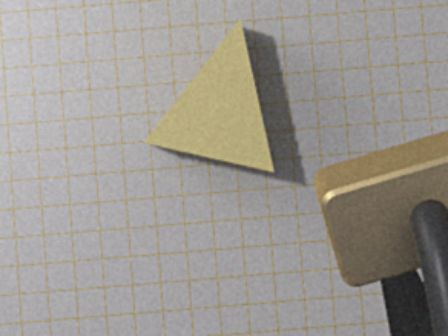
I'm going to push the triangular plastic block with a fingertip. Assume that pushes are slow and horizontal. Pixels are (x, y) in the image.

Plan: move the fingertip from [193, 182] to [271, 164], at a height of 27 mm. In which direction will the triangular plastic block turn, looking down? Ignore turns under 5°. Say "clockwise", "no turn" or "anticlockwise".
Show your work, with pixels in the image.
In the image, it goes mostly right.
The center of mass is at [220, 112].
The push's line passes below the center of mass.
Pushing right, below the center of mass, turns it counterclockwise.
Answer: anticlockwise
